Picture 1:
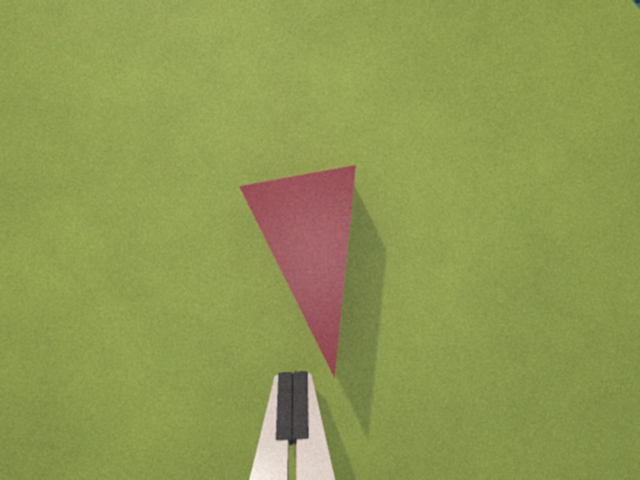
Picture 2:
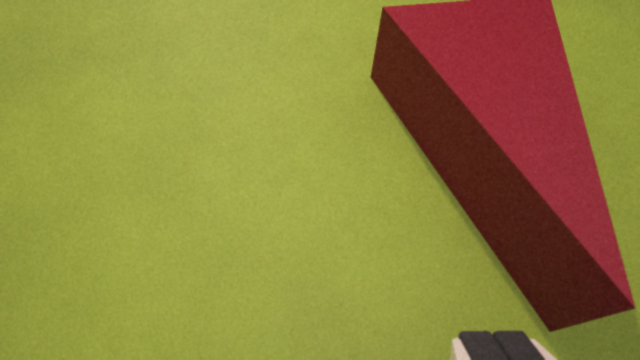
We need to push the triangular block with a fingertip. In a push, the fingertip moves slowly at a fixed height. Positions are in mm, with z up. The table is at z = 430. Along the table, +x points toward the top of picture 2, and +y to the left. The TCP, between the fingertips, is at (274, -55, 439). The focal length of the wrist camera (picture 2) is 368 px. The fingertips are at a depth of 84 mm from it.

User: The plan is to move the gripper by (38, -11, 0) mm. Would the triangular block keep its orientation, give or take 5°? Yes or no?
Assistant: No

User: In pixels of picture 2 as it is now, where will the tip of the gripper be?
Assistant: (497, 199)

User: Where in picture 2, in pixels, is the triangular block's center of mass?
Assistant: (484, 107)
